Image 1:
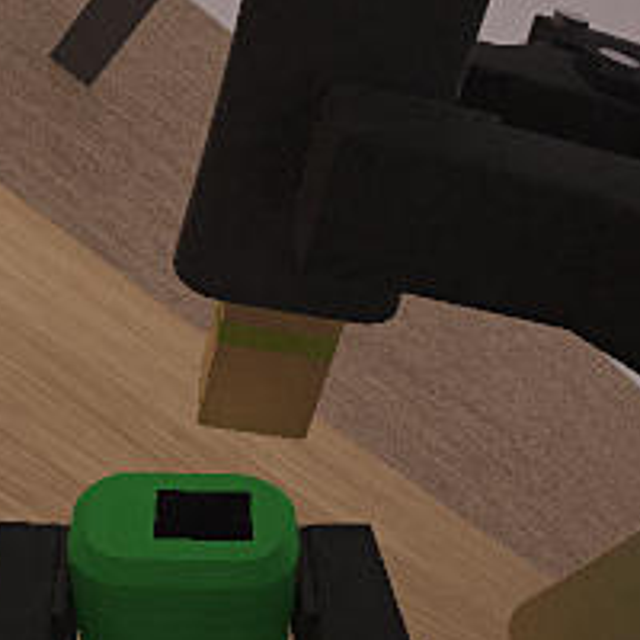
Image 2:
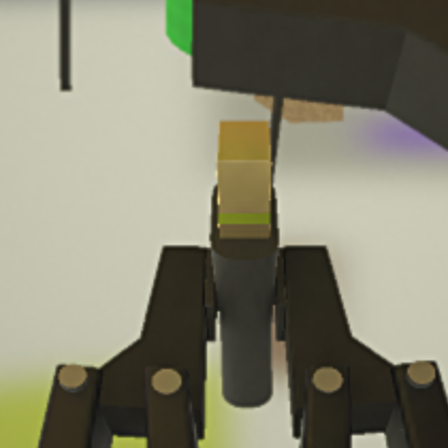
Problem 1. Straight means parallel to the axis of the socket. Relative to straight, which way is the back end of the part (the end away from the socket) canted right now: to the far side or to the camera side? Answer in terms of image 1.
Camera side
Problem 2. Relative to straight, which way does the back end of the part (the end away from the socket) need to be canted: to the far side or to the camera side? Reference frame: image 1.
Far side
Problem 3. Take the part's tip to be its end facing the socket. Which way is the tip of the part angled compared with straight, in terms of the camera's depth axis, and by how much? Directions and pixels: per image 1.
Away from the camera, 5°
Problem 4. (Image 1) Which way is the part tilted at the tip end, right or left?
Left
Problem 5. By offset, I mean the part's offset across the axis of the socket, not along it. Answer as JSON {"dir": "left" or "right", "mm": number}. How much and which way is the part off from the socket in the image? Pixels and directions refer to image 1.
{"dir": "right", "mm": 4.9}
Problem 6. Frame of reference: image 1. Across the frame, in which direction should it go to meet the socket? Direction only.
left
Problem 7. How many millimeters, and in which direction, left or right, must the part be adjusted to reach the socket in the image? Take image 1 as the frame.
4.9 mm, left
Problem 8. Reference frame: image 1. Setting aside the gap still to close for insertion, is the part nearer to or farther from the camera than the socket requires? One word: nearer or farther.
nearer
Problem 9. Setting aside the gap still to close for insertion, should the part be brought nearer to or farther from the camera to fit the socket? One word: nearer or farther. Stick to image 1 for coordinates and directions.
farther
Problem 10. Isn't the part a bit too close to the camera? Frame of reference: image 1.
Yes
